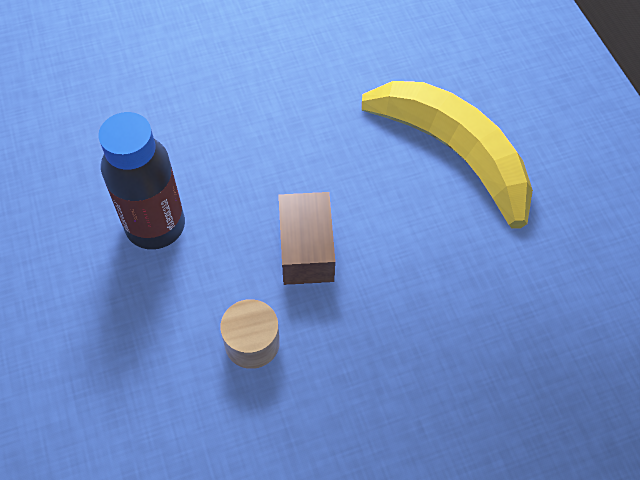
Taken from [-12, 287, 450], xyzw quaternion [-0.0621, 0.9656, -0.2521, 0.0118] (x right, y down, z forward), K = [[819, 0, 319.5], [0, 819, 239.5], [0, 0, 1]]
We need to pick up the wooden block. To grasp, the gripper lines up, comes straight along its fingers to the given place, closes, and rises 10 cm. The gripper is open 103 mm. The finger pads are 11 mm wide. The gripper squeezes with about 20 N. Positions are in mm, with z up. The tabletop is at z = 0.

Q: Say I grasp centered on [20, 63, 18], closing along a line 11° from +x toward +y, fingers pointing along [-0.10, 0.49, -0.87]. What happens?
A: It's held firmly, and lifts cleanly.
